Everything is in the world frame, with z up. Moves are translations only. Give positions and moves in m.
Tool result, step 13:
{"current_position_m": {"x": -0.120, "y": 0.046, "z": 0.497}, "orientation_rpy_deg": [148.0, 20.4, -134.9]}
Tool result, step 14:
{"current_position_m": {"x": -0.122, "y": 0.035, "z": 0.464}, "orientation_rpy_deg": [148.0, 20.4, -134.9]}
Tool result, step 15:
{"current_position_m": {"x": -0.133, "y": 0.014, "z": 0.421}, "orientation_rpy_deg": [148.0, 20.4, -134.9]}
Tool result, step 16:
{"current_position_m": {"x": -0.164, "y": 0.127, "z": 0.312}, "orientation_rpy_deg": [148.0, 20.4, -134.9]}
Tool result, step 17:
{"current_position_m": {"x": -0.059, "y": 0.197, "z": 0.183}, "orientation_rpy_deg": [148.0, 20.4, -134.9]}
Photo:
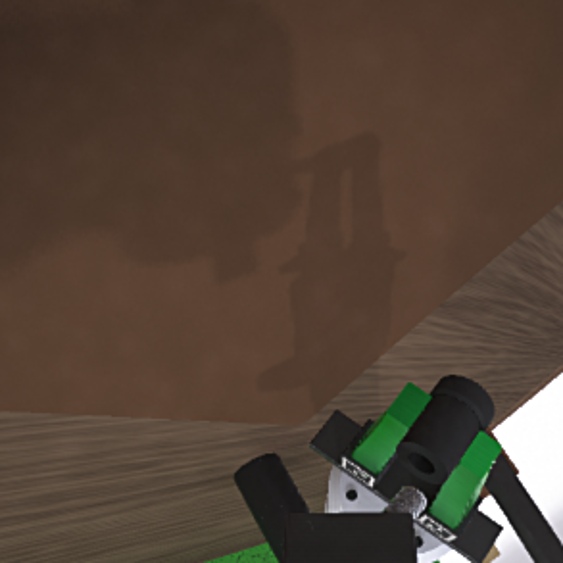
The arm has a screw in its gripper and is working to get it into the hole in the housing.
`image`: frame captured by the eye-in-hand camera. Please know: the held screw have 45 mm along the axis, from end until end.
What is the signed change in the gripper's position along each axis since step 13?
{"x": 0.061, "y": 0.151, "z": -0.314}

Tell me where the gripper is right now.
{"x": -0.059, "y": 0.197, "z": 0.183}

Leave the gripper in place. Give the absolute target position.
{"x": -0.059, "y": 0.197, "z": 0.183}
